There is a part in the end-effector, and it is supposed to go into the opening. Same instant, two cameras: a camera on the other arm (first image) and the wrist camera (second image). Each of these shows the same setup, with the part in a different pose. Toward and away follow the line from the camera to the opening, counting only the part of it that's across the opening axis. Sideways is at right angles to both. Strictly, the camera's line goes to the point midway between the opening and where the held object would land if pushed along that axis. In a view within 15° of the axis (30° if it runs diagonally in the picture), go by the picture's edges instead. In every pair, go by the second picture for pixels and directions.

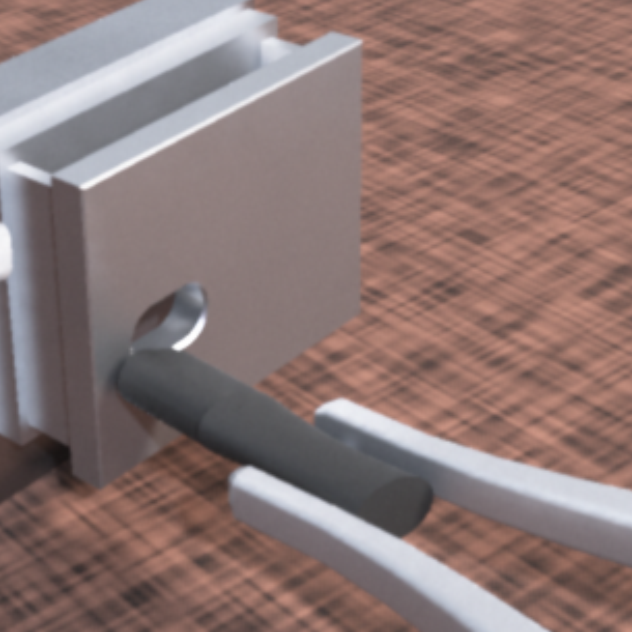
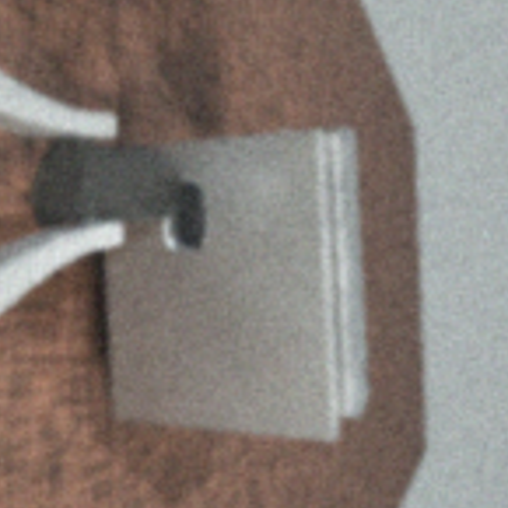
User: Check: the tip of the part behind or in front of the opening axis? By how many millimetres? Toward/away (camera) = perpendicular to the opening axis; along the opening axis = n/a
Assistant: 4.9 mm behind
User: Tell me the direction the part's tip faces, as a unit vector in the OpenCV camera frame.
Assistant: [0.48, 0.01, 0.88]
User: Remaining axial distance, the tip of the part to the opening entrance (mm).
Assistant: 2.0 mm

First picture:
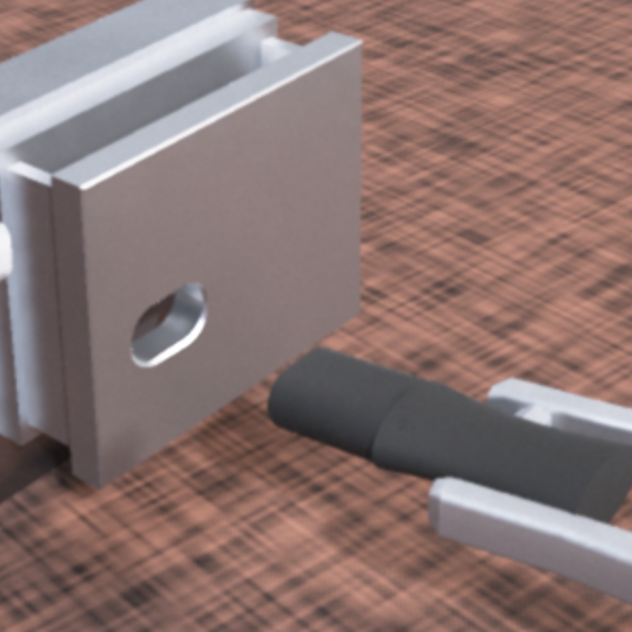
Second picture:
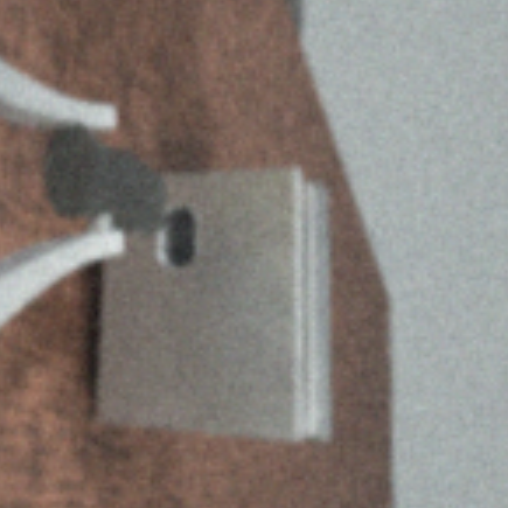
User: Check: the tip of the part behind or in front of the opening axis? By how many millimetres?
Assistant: 0.5 mm in front
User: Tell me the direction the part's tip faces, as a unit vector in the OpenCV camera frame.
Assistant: [0.38, 0.14, 0.92]
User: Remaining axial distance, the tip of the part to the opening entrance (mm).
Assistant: 29.4 mm

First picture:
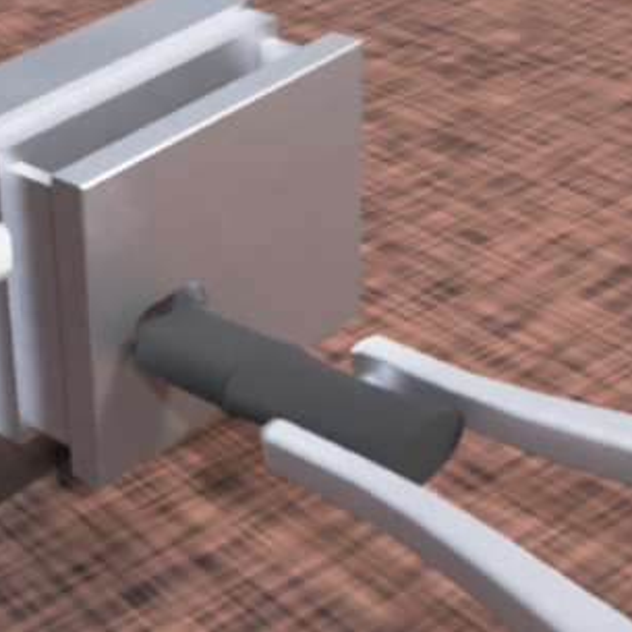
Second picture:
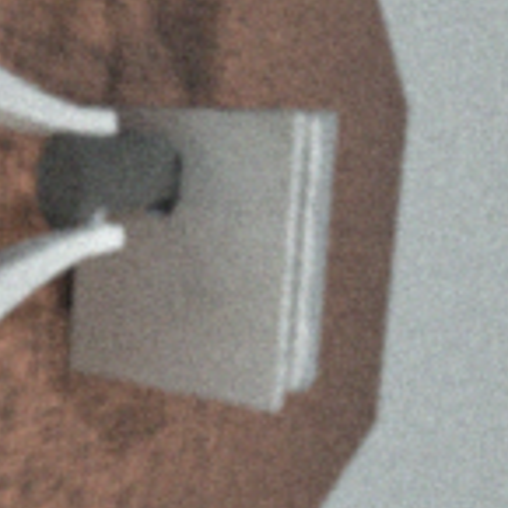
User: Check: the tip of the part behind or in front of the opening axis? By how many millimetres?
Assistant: 0.4 mm in front
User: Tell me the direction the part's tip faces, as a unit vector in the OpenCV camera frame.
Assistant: [0.45, -0.09, 0.89]
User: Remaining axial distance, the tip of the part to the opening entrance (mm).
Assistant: 2.1 mm

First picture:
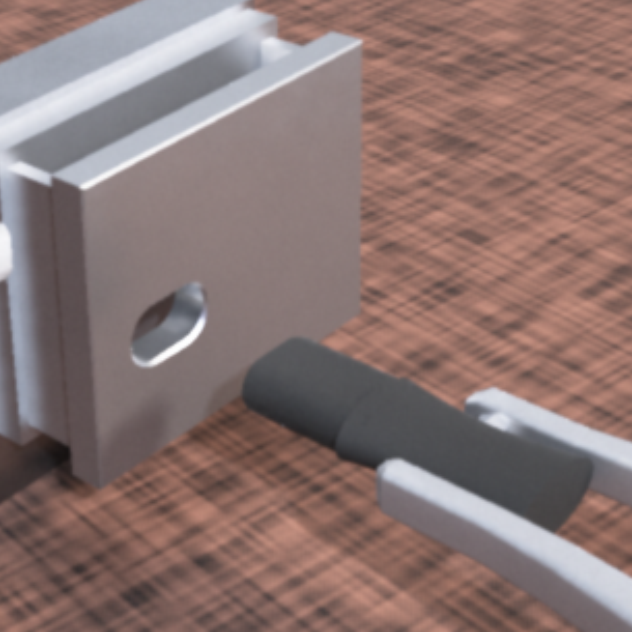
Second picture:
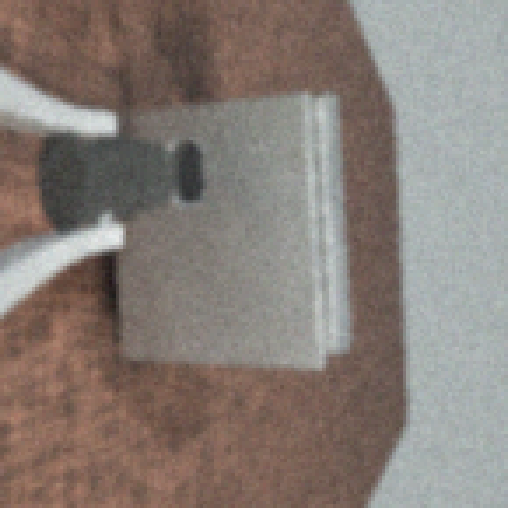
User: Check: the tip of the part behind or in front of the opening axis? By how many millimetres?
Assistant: 0.3 mm behind
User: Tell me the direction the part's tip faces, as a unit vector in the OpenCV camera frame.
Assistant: [0.44, -0.06, 0.89]
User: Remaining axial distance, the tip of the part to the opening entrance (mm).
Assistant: 21.7 mm
